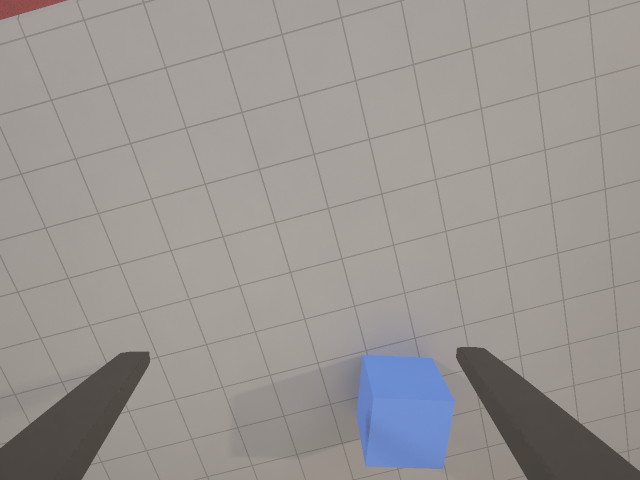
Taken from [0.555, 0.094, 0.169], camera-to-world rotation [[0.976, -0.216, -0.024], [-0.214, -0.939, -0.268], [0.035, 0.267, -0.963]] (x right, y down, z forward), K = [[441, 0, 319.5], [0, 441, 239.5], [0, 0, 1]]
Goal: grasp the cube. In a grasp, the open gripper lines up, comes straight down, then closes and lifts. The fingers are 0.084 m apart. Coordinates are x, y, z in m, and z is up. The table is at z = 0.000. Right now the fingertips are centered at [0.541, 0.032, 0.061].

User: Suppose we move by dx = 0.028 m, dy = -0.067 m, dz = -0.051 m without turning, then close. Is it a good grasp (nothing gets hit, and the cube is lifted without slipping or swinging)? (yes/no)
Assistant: yes

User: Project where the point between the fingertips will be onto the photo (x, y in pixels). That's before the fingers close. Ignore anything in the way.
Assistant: [403, 415]

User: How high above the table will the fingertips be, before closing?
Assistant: 0.010 m
